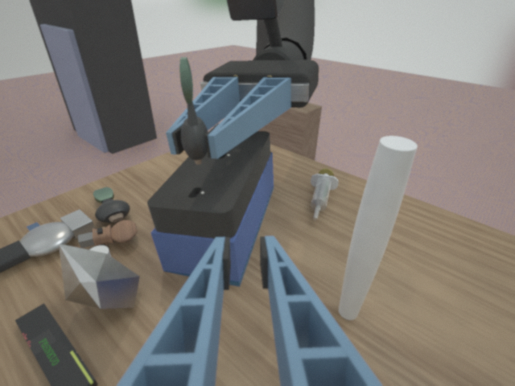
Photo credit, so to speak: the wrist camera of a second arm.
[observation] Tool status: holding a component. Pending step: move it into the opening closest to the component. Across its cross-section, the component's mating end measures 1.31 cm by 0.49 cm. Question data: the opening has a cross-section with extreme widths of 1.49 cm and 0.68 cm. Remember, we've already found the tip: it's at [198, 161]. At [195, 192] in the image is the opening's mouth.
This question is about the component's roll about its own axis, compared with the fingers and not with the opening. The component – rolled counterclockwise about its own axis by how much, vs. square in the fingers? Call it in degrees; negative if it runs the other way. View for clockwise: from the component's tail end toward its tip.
27
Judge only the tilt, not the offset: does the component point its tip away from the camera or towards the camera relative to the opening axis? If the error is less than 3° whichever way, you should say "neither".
neither
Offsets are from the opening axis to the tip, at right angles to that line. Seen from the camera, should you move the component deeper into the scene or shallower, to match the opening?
Deeper
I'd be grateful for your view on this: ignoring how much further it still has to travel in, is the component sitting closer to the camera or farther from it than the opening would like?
closer
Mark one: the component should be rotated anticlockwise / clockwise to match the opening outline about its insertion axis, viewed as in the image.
clockwise
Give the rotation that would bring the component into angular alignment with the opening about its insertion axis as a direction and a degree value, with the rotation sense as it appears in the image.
clockwise 22 deg
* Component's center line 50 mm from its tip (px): [187, 85]
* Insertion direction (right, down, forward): [0.06, 0.84, 0.55]
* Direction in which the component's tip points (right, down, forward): [0.04, 0.86, 0.51]
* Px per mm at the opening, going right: 1.3
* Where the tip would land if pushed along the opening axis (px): [205, 197]
